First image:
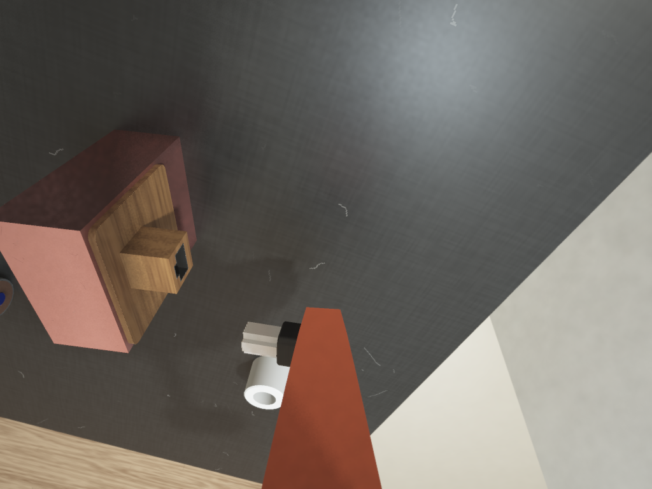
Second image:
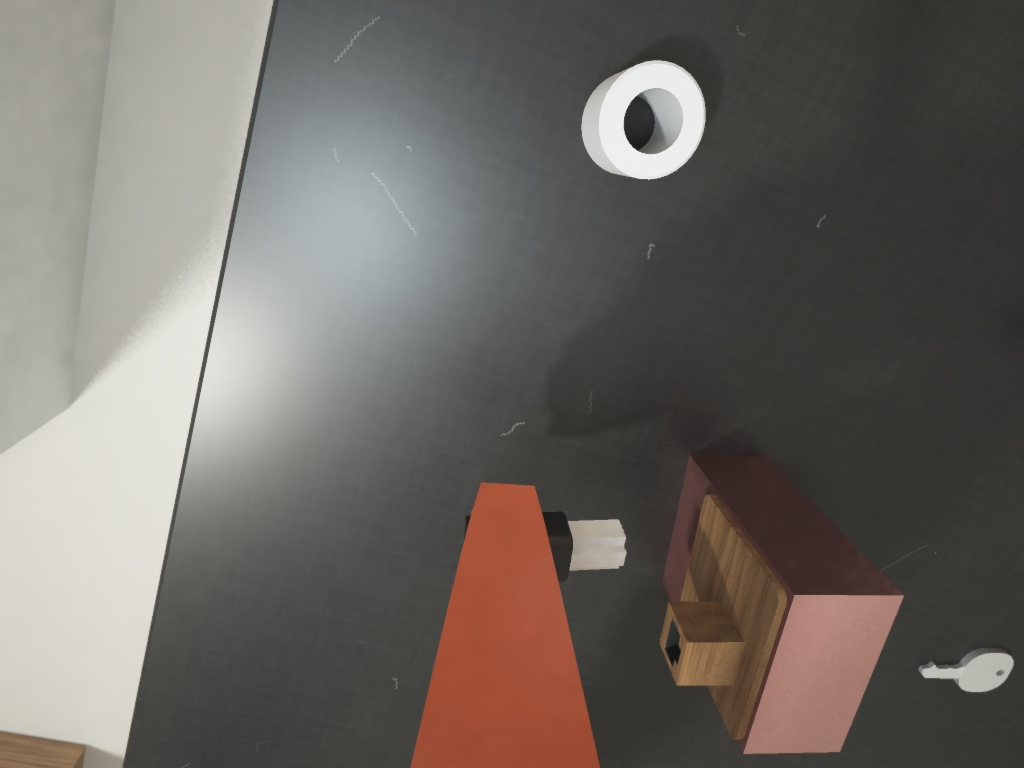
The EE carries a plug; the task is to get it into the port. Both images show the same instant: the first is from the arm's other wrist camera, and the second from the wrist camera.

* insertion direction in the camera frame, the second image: [0.99, 0.04, 0.10]
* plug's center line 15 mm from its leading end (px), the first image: (280, 342)
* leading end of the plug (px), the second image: (619, 543)
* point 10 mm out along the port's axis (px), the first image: (208, 265)
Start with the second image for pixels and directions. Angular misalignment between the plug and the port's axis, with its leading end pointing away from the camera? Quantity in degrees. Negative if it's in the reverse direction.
2
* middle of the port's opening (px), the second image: (672, 642)
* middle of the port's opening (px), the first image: (181, 262)
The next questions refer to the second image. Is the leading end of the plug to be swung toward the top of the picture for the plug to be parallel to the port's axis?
no
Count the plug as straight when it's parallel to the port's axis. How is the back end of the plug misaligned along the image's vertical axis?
Tilted down
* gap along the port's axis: 22.4 mm
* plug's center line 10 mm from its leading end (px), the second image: (583, 545)
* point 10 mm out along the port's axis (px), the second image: (640, 642)
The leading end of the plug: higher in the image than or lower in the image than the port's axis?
higher
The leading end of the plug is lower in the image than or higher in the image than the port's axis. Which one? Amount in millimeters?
higher, 26.5 mm
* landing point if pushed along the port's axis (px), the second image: (698, 545)
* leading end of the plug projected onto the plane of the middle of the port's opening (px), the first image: (194, 330)
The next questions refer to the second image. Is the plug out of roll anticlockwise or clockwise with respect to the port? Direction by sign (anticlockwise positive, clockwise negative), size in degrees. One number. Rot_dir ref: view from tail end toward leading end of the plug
-8
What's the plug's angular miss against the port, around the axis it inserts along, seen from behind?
8 degrees clockwise
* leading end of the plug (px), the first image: (245, 337)
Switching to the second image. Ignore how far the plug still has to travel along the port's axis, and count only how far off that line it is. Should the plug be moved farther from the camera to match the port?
Yes
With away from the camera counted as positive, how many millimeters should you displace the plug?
25.6 mm
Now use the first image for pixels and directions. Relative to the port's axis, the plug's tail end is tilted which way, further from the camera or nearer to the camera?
nearer
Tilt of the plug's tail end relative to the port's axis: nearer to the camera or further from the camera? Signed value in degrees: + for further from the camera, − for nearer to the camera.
-3
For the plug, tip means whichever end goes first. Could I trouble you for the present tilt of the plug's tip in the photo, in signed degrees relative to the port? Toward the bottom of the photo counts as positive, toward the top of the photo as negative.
-2°
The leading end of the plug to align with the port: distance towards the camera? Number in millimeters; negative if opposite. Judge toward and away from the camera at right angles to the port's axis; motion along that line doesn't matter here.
26.4
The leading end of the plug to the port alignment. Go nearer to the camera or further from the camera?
nearer
